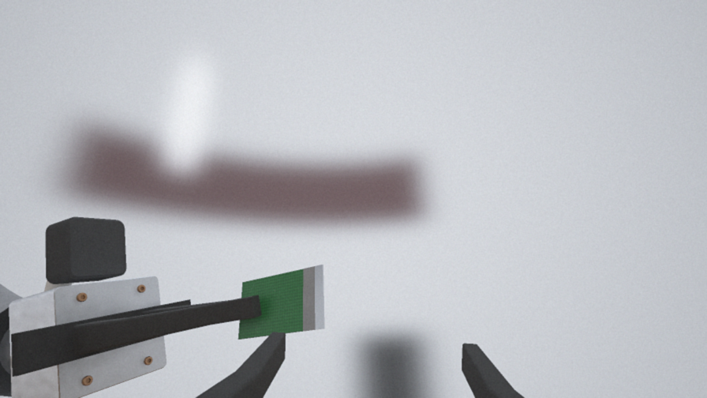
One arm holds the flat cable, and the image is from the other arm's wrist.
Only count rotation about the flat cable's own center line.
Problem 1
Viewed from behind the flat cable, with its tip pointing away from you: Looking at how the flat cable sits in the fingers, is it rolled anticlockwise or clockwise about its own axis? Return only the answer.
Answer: Anticlockwise

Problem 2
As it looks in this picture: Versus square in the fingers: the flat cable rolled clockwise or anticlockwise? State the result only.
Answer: Clockwise
